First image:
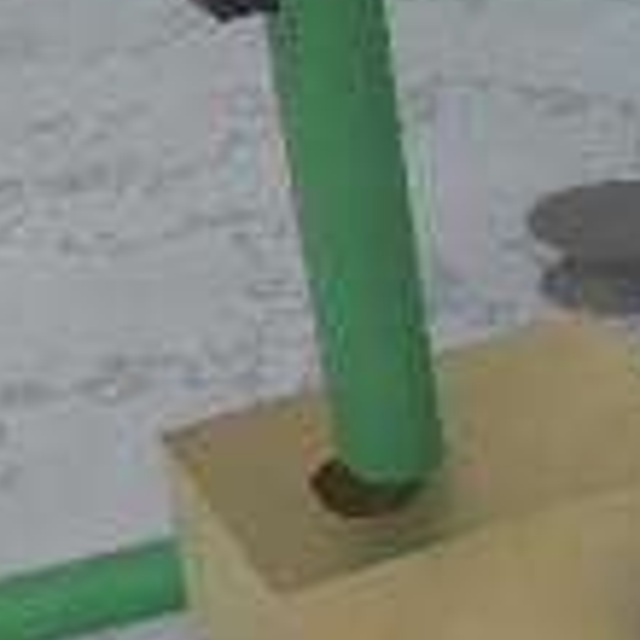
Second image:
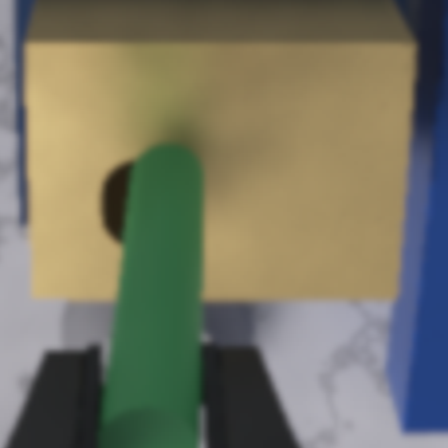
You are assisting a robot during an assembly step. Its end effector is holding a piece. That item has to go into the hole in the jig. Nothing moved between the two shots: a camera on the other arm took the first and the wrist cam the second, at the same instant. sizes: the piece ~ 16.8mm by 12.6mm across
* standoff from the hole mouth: 1.4 mm

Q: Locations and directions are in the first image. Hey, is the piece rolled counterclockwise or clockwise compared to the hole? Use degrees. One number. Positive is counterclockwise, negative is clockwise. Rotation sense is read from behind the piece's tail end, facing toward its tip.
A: 1

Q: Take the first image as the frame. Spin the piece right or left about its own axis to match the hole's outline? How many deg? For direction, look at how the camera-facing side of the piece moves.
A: 1° left
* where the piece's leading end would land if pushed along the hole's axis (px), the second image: [168, 184]
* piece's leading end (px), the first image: [390, 451]
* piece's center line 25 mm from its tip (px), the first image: [363, 278]
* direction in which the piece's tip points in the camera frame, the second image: [0.06, -0.35, 0.93]
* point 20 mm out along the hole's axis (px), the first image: [348, 345]

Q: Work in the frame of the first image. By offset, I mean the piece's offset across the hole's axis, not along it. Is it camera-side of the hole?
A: No.

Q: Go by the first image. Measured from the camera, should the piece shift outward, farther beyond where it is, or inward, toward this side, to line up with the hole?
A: Inward
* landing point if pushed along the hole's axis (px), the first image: [391, 460]

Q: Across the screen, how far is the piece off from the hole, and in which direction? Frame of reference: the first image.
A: 3.6 mm to the right

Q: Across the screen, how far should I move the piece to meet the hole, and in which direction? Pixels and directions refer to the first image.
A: 3.6 mm to the left
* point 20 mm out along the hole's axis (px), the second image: [137, 255]
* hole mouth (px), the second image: [138, 204]

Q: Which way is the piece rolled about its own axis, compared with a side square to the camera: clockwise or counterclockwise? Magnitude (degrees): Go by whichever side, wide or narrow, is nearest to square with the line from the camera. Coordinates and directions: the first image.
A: 20° counterclockwise
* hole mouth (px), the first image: [365, 484]
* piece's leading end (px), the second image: [168, 188]

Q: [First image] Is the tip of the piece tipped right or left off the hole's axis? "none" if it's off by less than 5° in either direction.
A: none

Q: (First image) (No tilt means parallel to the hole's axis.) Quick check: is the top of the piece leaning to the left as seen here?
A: Yes.
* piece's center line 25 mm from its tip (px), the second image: [163, 250]

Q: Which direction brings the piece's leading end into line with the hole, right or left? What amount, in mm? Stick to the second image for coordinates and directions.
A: 5.1 mm left

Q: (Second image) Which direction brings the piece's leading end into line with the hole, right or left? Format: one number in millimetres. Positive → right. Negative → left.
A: -5.1

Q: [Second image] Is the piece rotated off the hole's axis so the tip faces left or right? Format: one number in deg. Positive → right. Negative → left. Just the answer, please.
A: 2

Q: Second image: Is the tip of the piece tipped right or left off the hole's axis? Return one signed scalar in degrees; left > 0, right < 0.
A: -2
